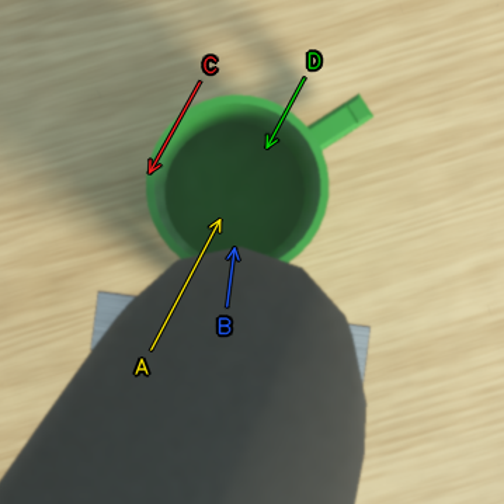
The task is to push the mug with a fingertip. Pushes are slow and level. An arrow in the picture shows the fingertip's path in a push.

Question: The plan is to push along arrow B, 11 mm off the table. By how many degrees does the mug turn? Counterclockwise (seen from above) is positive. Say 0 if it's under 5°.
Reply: 0

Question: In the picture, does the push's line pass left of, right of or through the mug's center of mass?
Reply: Through it

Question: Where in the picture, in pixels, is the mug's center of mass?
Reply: (247, 183)

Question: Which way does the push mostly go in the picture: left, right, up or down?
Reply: up

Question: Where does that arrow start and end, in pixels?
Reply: From (226, 306) to (234, 248)
